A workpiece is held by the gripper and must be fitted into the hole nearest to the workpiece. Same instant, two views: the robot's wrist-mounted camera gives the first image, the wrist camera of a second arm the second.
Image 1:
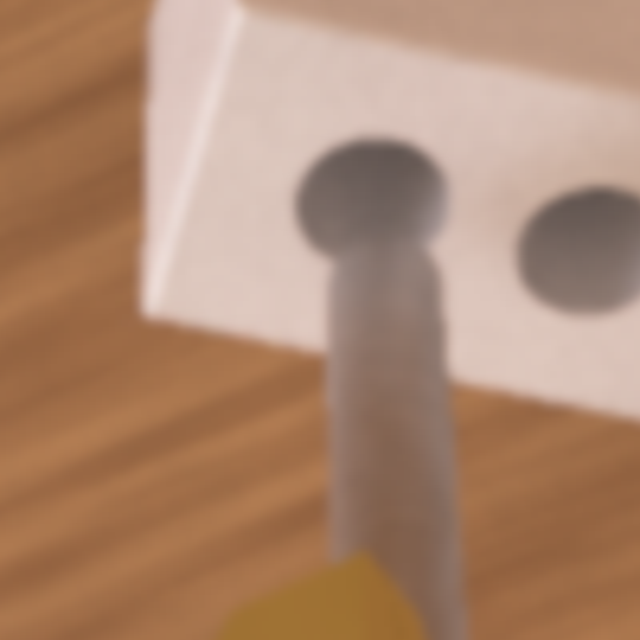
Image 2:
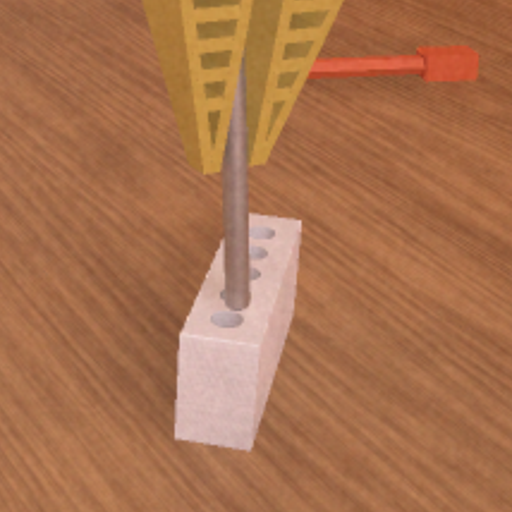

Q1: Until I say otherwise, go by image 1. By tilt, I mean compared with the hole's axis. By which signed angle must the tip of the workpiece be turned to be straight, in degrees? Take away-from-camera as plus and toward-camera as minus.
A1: -4.6°
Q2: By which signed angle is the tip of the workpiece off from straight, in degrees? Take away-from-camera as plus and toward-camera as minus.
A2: +4.6°
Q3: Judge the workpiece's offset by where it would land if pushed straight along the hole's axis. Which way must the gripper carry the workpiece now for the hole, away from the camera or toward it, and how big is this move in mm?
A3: Toward the camera, 2.5 mm.
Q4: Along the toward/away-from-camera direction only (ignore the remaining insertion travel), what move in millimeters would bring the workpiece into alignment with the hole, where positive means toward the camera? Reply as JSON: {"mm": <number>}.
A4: {"mm": 2.5}
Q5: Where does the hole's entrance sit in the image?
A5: (373,204)
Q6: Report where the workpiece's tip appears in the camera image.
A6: (384,281)
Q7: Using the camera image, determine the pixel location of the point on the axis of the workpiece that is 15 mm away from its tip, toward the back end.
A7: (391,438)
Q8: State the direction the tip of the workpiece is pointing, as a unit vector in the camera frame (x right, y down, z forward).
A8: [0.04, -0.63, 0.78]
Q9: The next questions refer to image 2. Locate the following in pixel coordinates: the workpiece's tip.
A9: (237,305)
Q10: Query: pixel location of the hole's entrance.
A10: (226,319)
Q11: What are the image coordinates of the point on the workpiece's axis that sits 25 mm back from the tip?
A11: (235,214)
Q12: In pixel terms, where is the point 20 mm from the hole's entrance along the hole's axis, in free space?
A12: (231,246)
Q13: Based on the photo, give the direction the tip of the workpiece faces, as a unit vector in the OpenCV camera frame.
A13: [0.07, 0.89, 0.45]
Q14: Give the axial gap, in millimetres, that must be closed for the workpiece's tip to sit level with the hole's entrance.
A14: 3.5 mm
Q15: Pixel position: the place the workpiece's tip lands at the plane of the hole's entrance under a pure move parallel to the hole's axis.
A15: (236,318)
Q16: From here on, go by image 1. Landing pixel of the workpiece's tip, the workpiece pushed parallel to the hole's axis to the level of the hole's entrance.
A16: (382,243)
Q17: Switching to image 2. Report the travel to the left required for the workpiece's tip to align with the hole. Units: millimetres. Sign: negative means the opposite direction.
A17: 2.4
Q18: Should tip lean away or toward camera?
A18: toward
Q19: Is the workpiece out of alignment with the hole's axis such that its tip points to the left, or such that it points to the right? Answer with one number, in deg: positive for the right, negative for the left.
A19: 4.3
